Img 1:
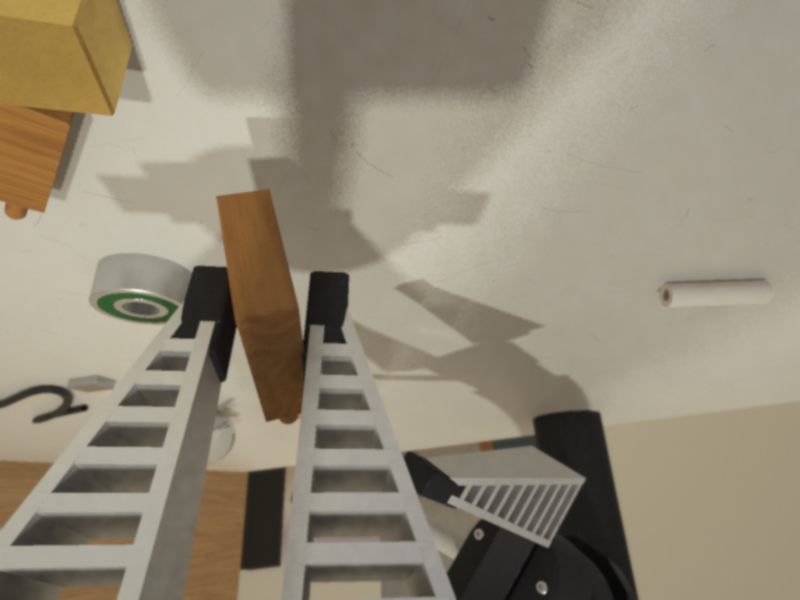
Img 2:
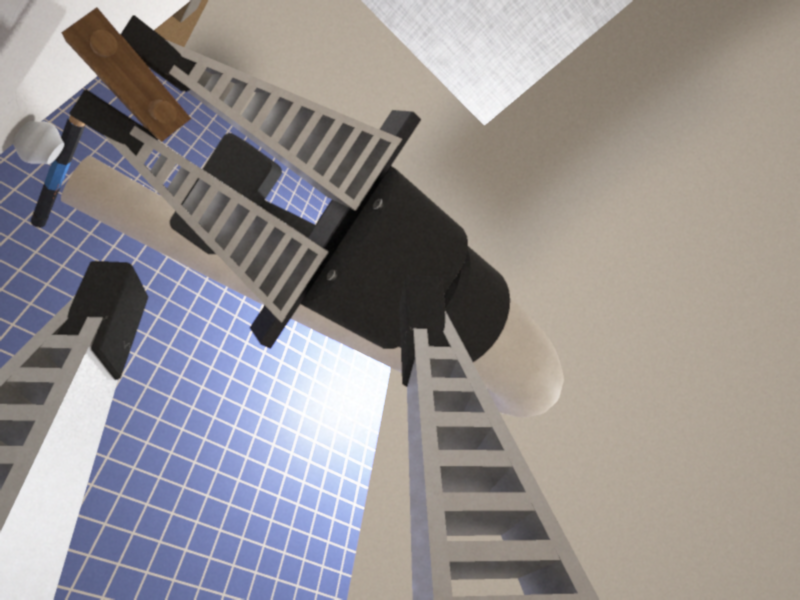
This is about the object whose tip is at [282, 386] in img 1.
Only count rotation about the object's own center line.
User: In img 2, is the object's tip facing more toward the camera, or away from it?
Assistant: toward
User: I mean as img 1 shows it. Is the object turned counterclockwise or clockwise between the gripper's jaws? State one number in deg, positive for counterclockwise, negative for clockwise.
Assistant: 16
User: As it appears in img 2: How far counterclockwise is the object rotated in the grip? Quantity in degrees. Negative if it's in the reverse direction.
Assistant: -16
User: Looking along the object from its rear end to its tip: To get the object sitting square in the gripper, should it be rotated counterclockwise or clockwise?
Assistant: clockwise
